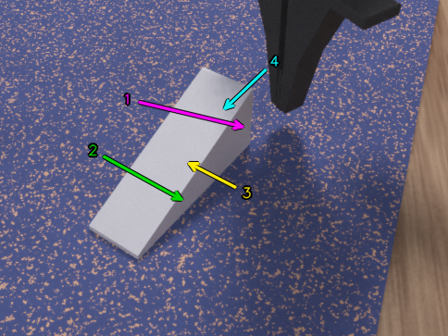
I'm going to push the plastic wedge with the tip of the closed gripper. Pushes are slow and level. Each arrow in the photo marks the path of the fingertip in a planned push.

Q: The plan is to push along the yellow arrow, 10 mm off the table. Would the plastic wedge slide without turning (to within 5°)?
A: No.
